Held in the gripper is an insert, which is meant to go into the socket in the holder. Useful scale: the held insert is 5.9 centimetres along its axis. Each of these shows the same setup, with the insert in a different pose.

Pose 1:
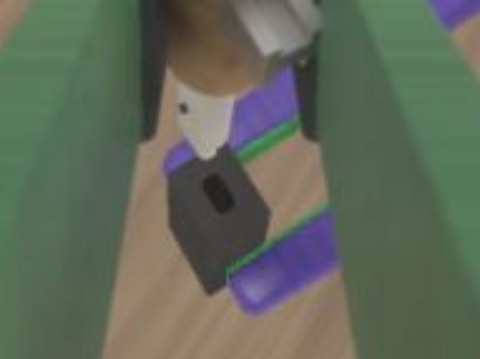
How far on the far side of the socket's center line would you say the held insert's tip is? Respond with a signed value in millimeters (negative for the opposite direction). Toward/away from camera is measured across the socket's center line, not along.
1
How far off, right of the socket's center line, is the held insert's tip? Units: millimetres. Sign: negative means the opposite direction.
-3
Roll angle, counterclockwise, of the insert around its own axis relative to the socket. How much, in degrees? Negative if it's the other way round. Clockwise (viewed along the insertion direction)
-2.2
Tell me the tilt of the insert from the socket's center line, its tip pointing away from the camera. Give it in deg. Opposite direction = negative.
0.2
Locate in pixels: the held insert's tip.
[201, 141]
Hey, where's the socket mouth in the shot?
[218, 193]

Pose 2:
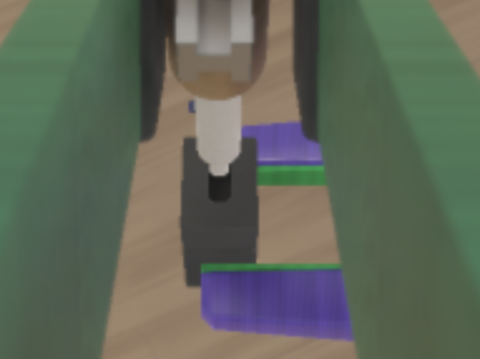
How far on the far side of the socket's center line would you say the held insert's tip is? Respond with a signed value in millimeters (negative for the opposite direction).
0
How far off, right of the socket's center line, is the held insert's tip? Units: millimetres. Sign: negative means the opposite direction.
0
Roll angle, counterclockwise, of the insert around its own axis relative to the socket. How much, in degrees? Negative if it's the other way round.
0.0
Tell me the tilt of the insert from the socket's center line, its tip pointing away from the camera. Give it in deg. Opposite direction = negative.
0.0
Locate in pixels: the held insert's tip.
[219, 157]
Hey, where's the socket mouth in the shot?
[219, 180]

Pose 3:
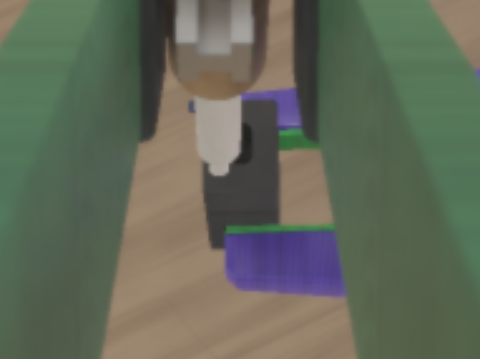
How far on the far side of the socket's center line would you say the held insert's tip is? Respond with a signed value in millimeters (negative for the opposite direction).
-4
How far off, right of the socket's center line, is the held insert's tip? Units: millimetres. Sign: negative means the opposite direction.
-3
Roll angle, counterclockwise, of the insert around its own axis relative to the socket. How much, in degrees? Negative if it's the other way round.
0.0
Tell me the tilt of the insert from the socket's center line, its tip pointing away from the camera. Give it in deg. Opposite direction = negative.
-0.9
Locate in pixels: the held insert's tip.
[219, 157]
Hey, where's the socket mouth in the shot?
[240, 143]

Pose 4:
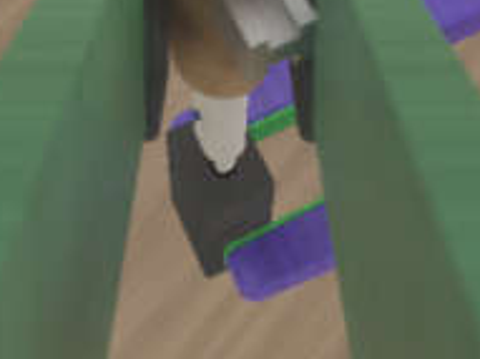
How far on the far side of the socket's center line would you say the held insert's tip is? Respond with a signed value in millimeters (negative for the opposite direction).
0
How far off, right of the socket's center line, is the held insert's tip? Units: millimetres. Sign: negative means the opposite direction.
0
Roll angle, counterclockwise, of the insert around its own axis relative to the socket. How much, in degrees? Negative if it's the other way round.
0.0
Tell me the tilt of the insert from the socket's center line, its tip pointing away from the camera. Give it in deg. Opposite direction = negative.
0.4
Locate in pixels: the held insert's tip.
[219, 153]
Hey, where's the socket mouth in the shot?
[219, 157]

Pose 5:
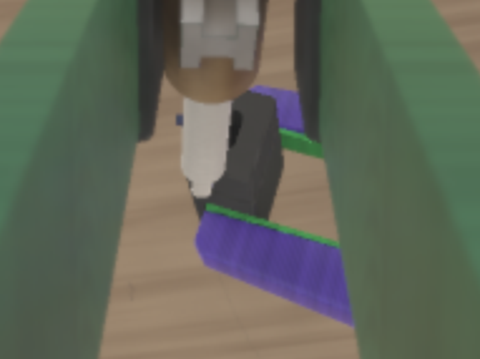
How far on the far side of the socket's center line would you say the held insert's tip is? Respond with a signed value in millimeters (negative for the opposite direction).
-10
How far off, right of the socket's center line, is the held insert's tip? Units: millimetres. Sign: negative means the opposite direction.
-5
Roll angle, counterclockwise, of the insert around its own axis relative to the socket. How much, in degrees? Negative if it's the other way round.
18.4
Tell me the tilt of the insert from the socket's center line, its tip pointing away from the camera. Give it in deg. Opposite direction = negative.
-2.8
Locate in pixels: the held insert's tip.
[201, 179]
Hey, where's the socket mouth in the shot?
[229, 128]

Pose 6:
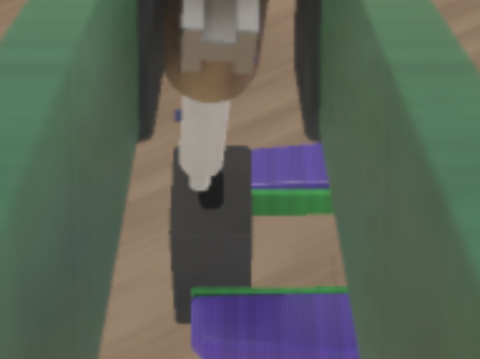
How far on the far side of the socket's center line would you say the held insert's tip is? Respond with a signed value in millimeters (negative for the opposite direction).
1
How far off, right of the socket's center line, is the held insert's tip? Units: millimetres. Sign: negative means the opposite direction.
-2
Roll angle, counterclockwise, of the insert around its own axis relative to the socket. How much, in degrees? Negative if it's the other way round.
0.0
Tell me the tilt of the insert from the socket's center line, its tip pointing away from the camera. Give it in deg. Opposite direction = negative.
6.2
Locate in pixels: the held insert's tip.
[199, 172]
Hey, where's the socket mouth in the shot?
[211, 188]

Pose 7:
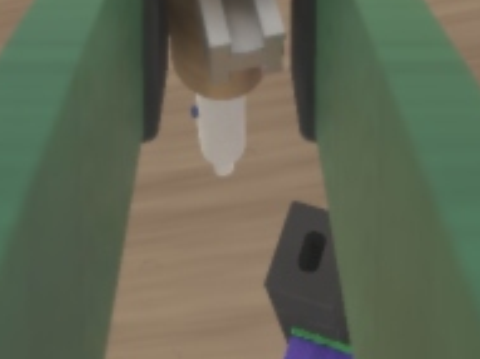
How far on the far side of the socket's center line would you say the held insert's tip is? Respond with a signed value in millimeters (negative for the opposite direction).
6
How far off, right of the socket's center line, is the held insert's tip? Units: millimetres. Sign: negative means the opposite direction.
-8
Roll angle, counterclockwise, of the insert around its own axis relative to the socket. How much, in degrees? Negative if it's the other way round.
33.0
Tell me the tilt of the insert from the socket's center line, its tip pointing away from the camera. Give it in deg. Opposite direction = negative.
7.3
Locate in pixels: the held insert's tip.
[221, 157]
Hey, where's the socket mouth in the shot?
[311, 251]

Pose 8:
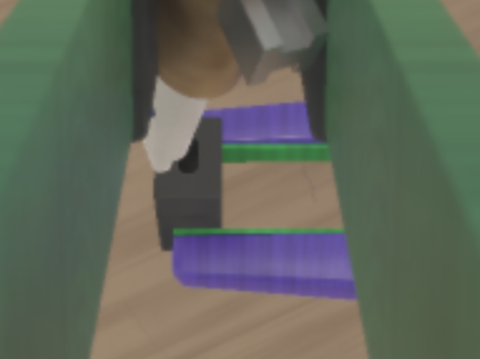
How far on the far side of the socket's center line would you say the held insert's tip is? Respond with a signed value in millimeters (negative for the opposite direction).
-10
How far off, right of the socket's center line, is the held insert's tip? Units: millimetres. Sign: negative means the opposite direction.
-4
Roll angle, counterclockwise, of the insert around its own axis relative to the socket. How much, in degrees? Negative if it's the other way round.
23.8
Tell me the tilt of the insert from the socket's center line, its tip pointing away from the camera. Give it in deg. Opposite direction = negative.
1.7
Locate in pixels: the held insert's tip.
[157, 153]
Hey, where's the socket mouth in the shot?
[188, 155]
